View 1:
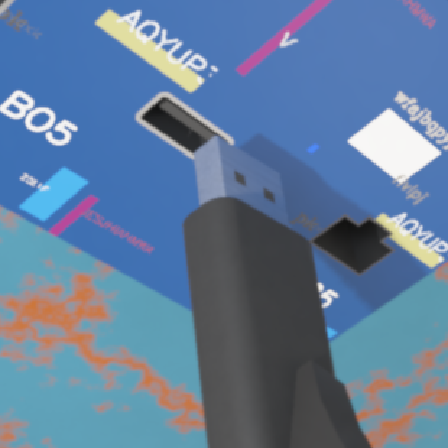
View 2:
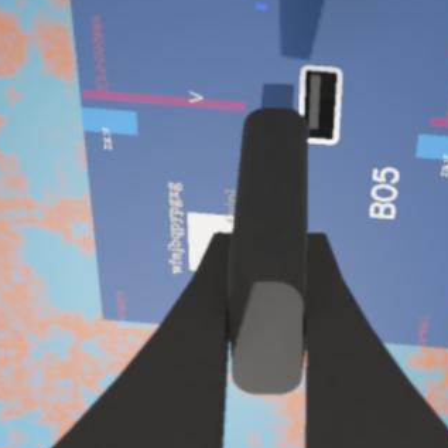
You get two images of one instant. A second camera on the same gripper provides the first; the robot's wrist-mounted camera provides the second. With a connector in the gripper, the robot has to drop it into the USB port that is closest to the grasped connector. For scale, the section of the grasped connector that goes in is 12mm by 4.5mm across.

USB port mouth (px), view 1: (185, 129)
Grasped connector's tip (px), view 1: (237, 163)
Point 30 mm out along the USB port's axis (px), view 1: (210, 293)
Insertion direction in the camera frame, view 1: [-0.18, -0.79, 0.58]
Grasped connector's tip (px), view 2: (278, 119)
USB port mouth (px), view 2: (319, 105)
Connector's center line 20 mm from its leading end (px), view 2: (274, 194)
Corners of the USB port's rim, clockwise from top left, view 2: (305, 69), (338, 71), (333, 140), (302, 138)
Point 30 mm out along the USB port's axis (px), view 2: (302, 225)
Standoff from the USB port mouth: 9.3 mm
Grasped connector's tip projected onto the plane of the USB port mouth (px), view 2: (284, 86)
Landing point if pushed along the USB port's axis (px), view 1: (228, 116)

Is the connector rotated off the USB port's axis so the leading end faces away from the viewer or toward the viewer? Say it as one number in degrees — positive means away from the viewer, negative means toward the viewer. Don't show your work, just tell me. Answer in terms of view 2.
4

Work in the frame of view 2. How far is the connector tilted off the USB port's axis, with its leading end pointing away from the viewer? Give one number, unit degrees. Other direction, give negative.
4

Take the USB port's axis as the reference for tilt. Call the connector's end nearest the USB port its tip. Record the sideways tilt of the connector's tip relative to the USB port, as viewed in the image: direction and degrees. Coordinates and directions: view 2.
Left, 4°

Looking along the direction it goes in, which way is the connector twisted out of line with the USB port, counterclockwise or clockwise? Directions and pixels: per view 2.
It's twisted 2° counterclockwise out of line.

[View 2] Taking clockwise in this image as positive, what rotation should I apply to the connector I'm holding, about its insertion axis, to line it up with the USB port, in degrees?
+2°

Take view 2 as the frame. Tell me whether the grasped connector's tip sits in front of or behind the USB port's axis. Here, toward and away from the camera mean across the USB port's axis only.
In front

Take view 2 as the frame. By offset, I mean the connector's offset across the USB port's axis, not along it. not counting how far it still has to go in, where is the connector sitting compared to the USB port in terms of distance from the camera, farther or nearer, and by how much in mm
nearer, 2.3 mm

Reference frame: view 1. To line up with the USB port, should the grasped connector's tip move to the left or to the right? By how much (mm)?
6.1 mm left

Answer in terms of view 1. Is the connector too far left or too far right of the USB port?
right

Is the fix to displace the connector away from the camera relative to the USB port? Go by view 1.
Yes

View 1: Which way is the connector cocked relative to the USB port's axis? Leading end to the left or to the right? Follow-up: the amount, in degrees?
1 degree right
